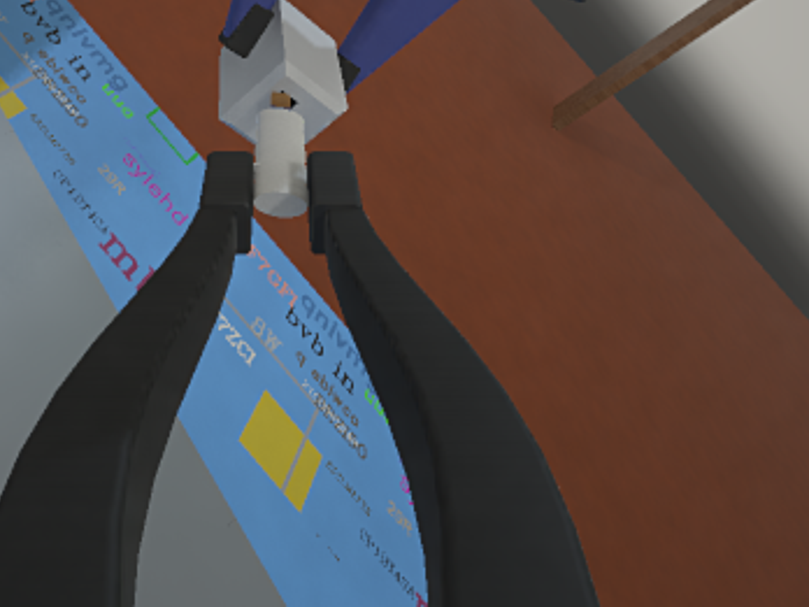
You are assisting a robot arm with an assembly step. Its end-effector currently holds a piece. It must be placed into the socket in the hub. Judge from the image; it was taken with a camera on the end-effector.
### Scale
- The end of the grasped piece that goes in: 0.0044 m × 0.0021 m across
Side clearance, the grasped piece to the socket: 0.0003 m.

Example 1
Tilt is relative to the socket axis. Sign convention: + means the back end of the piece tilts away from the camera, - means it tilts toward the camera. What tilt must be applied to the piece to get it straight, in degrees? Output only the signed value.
+13
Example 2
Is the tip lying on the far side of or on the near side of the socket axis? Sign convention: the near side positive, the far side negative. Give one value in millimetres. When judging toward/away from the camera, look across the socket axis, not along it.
2
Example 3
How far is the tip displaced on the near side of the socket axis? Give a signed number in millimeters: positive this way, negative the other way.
2
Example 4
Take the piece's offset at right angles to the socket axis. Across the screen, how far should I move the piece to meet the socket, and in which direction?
1 mm to the right
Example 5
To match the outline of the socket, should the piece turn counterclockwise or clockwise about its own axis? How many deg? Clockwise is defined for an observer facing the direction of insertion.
Can't tell exactly from this view: probably between 48 degrees clockwise and 11 degrees clockwise. I'd look again from closer, or from another side.
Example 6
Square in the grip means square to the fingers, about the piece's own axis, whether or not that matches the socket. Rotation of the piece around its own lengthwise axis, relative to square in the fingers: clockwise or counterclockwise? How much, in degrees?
Unclear from this view: probably between 13 degrees clockwise and 25 degrees counterclockwise. A closer look or another angle would help.
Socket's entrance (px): (285,100)
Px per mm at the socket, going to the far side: 3.4
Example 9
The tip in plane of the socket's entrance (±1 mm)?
Yes
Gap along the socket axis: 1 mm
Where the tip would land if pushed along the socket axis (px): (280,95)
